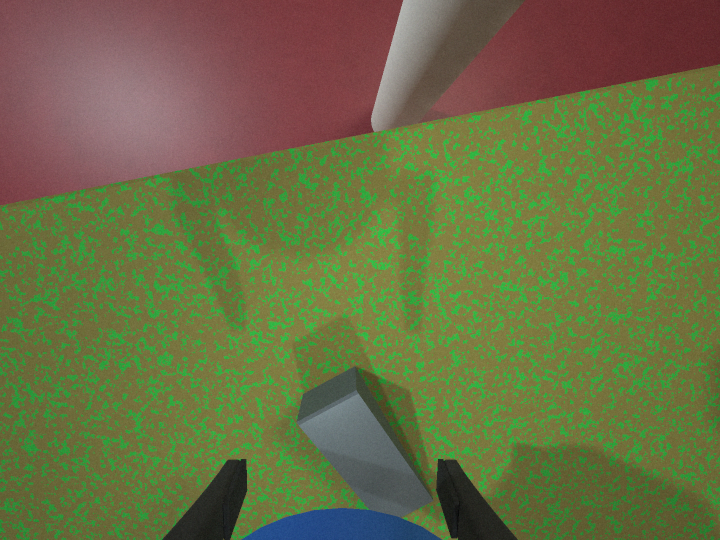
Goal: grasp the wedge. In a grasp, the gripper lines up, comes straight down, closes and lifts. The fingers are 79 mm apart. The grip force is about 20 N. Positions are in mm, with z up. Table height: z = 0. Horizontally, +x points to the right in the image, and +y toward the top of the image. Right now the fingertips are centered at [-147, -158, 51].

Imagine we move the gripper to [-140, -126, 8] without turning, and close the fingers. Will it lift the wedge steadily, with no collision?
No.
